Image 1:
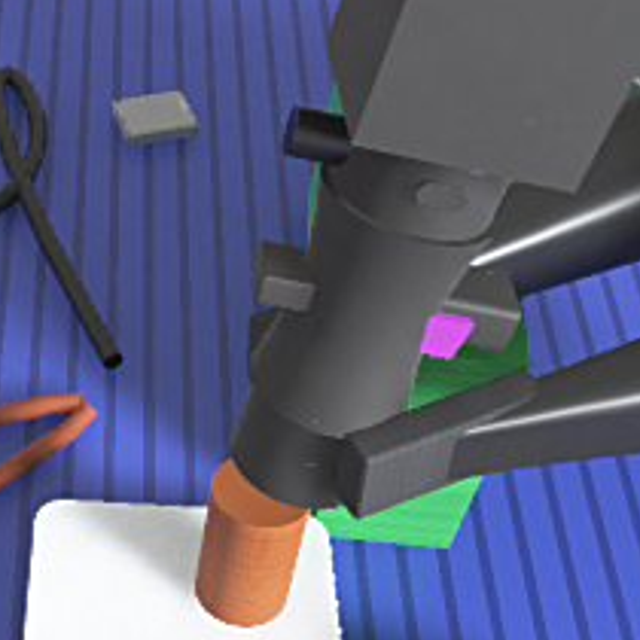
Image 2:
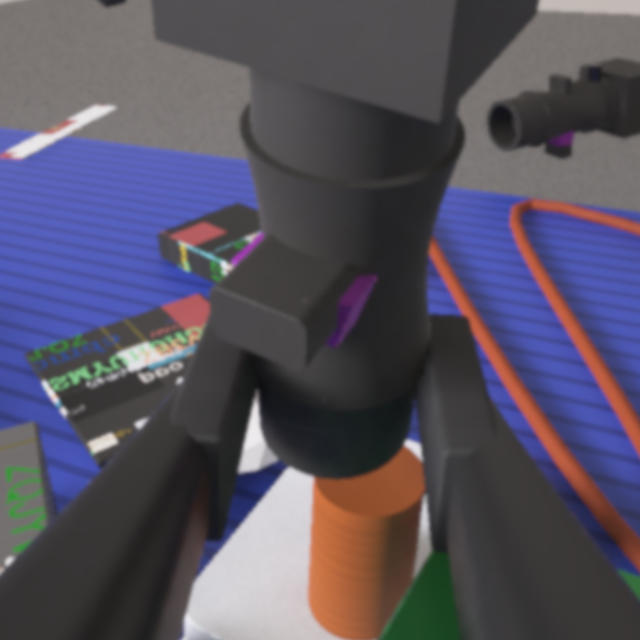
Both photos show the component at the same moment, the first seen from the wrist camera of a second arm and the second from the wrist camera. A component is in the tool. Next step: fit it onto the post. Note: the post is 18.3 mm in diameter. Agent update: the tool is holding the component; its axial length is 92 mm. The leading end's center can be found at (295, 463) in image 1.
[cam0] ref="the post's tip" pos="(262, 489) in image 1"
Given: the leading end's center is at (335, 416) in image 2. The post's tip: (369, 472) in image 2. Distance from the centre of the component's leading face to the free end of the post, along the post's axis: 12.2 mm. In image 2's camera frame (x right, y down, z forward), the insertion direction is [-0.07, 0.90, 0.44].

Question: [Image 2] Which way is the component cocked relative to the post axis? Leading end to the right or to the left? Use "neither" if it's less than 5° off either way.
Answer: neither
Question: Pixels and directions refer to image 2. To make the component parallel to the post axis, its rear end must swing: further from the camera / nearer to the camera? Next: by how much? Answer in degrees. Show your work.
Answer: If it were straight, the component would be seen about 50° from end-on
It's seen about 40° from end-on
Its rear end leans 50 - 40 = 10° nearer to the camera, so its leading end points further from the camera
Answer: Further, 10°
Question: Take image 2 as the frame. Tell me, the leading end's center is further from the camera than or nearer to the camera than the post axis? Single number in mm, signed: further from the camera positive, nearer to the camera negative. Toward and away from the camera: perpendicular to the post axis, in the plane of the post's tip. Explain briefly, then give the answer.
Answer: Image 2: leading end at (335, 416), post at (369, 472)
Image 1: leading end at (295, 463), post at (262, 489)
Let g be the gap along the axis, d the offset away from image 2's camera, and s the offset to the right in image 2
s ≈ -6.1 mm
In image 2 it looks 7.8 mm out along the axis: 0.73 g + 0.69 d + 0.02 s = 7.8
In image 1 it looks 5.5 mm out along the axis: 0.71 g - 0.41 d + 0.58 s = 5.5
Solving: g = 12.0 mm, d = -1.2 mm
Answer: -1.2
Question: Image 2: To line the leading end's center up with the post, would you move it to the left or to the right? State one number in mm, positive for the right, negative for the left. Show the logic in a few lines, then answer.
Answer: Leading end at (335, 416), post at (369, 472)
Gap along the axis ≈ 12.2 mm
Pushed straight on, it lands at (331, 476)
Its miss has a component of 38.1 px to the left
Scale that way ≈ 6.2 px/mm
Offset = 38.1 / 6.2 = 6.1 mm
Answer: 6.1
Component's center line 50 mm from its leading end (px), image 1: (405, 203)
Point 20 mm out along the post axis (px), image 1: (279, 407)
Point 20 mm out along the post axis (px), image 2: (378, 372)
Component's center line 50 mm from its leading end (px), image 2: (352, 135)
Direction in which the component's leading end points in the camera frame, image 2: [-0.06, 0.81, 0.59]
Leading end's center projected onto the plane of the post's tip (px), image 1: (284, 511)
